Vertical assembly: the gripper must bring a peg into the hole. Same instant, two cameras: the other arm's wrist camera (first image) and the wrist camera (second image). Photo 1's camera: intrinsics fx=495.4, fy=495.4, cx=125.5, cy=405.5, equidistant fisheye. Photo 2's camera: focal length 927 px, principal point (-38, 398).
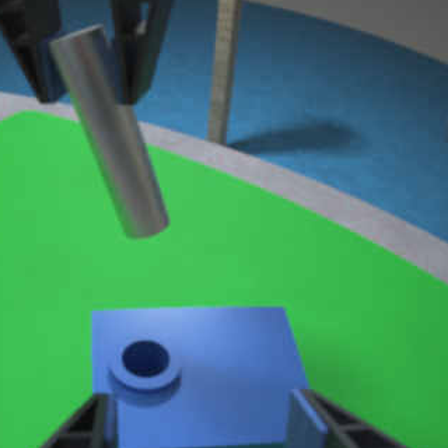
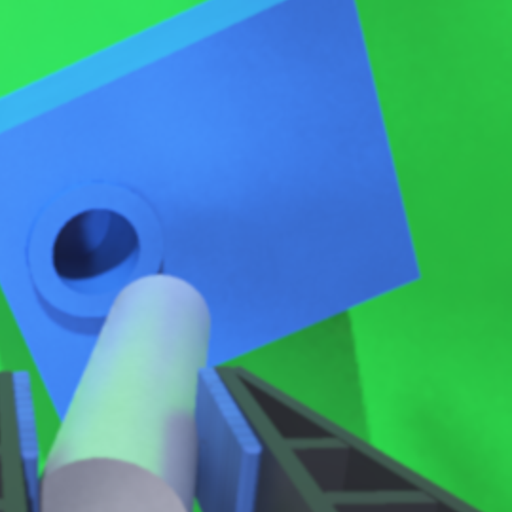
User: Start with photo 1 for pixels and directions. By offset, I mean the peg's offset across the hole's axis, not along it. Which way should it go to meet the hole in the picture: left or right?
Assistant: Right
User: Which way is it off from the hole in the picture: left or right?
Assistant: Left
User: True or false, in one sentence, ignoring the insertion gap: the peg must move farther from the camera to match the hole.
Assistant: False, it must not move farther from the camera.
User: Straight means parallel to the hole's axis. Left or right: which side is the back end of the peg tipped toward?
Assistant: Left
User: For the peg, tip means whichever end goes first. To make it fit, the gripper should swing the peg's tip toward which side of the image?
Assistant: Left
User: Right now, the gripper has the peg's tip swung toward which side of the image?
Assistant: Right
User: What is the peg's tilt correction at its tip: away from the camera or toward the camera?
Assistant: The tip needs 7.3° away from the camera.
